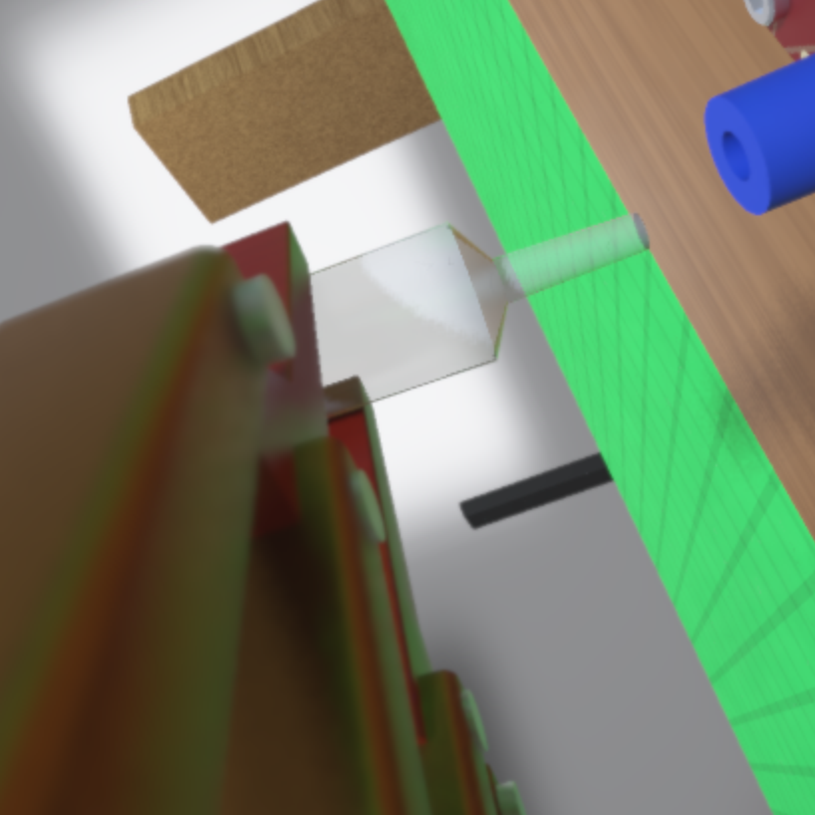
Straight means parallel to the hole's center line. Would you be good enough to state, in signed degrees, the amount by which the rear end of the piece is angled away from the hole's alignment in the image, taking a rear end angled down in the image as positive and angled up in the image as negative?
-3°

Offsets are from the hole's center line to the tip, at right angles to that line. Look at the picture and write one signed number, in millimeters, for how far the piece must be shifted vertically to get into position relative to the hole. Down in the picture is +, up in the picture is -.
-3.3 mm

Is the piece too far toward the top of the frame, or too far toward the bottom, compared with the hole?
Too far toward the bottom

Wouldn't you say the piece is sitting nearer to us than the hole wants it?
Yes

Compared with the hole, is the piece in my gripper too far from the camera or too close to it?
It's too close to the camera.
